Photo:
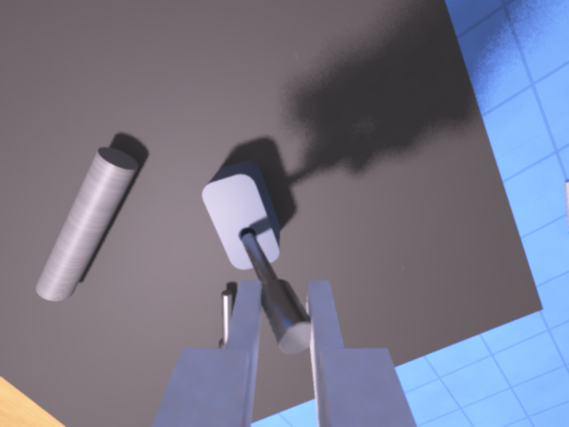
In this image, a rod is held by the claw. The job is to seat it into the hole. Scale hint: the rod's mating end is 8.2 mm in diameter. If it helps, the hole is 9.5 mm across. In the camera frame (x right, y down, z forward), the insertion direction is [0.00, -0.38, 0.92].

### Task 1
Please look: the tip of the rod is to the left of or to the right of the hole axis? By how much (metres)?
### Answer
0.0008 m right

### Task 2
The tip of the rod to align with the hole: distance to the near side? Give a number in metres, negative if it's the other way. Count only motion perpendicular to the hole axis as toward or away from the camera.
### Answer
-0.0009

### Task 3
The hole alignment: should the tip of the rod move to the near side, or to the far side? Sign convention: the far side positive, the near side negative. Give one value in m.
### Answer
0.0009

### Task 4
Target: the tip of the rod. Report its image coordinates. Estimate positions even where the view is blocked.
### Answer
(248, 239)

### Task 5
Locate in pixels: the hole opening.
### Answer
(248, 235)

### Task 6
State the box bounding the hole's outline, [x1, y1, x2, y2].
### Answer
[240, 228, 256, 242]

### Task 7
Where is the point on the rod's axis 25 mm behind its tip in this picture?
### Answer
(260, 263)

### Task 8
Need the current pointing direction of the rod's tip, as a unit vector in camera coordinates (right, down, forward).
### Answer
[-0.34, -0.40, 0.85]

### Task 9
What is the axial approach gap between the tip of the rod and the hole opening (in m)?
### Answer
0.0062

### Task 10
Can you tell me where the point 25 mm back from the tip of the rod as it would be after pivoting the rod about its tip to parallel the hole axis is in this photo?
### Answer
(243, 263)

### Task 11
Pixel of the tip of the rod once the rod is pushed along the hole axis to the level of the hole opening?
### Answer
(249, 234)

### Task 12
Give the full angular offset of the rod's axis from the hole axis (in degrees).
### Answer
20.0
